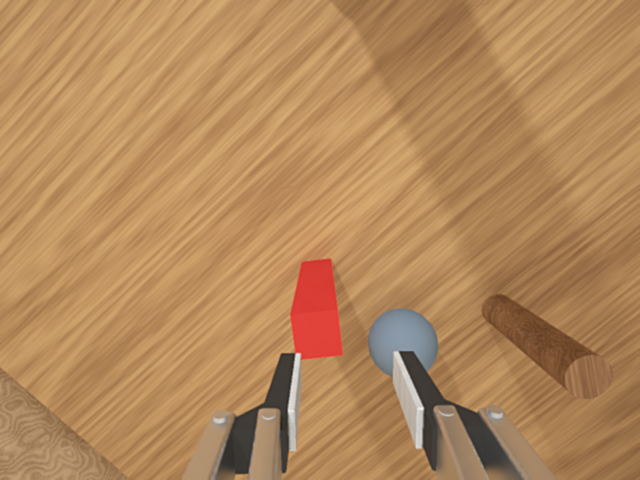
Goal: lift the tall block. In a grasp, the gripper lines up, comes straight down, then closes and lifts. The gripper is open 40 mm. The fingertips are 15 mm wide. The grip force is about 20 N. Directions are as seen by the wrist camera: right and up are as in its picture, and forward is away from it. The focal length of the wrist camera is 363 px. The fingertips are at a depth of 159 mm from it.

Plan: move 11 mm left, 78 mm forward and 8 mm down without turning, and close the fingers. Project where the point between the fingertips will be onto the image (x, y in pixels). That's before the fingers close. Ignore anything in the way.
(321, 338)

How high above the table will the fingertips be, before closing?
75 mm

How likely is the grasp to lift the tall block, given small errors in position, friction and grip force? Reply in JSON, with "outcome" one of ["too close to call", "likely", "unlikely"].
{"outcome": "unlikely"}

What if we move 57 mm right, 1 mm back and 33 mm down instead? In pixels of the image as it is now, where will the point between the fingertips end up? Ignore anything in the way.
(477, 445)

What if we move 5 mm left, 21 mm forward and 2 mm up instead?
(334, 349)

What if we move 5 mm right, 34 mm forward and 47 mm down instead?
(352, 435)

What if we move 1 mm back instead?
(347, 368)
